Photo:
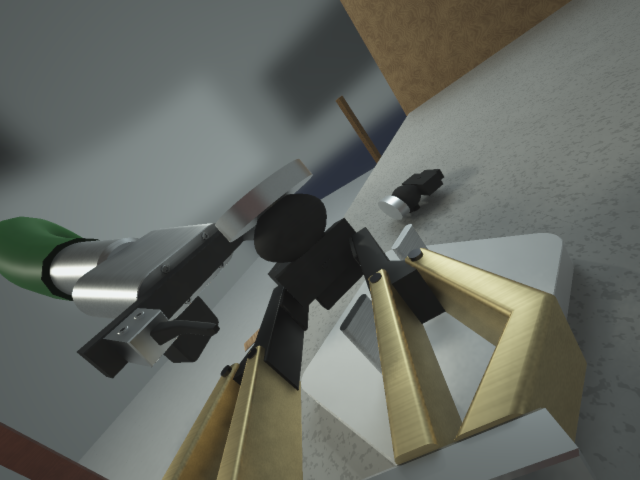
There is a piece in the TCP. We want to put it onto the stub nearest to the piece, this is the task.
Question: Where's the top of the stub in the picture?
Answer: (353, 311)
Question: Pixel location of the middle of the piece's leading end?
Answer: (344, 289)
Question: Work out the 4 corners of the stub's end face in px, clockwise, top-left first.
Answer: (361, 293), (368, 294), (344, 331), (338, 329)
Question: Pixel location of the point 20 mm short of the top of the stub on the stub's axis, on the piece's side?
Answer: (330, 285)
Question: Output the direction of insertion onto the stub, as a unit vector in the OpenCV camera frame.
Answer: [0.61, 0.74, 0.29]
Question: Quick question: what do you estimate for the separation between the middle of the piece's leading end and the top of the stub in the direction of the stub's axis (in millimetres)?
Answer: 7 mm
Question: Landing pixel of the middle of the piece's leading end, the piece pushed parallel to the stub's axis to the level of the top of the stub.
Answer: (352, 297)
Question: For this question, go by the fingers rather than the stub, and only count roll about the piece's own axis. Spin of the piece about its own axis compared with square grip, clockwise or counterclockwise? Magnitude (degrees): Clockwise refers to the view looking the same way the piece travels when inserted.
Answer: Counterclockwise, 28.3°
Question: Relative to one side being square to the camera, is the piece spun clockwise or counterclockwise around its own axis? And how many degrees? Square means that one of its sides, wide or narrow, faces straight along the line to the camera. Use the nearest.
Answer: Counterclockwise, 11.4°
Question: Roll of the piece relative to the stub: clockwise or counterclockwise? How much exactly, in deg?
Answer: Clockwise, 14.8°
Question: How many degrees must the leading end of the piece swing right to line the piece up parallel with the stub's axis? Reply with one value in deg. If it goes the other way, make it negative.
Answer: -0.3
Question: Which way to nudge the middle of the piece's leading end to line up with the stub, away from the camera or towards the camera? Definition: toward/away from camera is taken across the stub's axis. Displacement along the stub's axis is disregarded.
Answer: Towards
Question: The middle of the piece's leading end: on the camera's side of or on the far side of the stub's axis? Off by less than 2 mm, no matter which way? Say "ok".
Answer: Far side
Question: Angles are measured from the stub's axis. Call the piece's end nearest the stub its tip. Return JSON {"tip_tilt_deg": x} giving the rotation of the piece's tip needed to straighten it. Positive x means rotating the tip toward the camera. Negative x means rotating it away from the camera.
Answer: {"tip_tilt_deg": -11.5}
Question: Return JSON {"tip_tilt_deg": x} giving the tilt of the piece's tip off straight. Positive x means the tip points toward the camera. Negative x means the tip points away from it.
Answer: {"tip_tilt_deg": 11.5}
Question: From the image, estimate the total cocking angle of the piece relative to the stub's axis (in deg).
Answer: 11.5°
